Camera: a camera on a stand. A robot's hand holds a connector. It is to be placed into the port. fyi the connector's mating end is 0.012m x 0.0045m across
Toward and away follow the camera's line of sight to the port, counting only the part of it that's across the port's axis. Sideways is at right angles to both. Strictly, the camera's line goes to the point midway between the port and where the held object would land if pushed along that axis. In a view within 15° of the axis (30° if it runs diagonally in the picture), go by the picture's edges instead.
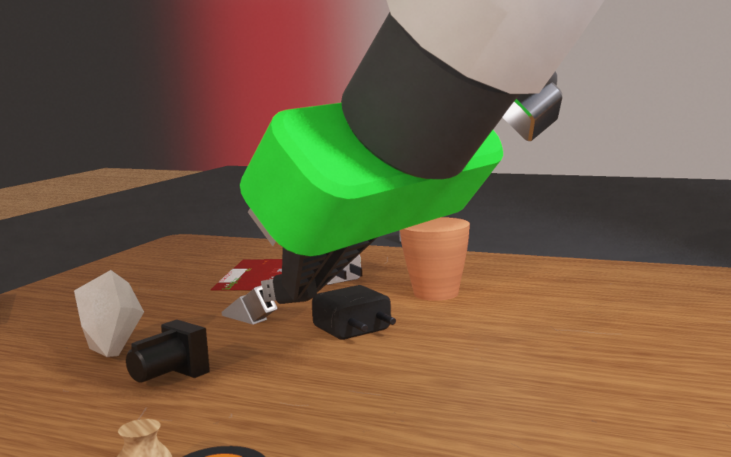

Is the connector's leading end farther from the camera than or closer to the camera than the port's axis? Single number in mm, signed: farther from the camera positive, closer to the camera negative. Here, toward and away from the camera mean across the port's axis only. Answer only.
-22

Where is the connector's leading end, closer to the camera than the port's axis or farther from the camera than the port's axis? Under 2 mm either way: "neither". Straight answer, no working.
Closer

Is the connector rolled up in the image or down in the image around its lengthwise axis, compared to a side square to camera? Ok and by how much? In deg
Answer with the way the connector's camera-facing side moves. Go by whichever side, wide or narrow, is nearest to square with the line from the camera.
Down, 4°

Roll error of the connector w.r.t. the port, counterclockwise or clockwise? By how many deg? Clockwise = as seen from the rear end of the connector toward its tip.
Clockwise, 4°

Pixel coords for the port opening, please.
(265, 298)

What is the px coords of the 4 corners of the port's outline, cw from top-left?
(258, 290), (264, 288), (273, 306), (267, 308)

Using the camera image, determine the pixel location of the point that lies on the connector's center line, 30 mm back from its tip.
(301, 286)

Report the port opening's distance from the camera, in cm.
51.3 cm

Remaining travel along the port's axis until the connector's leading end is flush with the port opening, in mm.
30 mm

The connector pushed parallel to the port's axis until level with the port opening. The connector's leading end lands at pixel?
(239, 311)

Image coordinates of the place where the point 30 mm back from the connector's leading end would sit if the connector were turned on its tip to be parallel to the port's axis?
(293, 268)
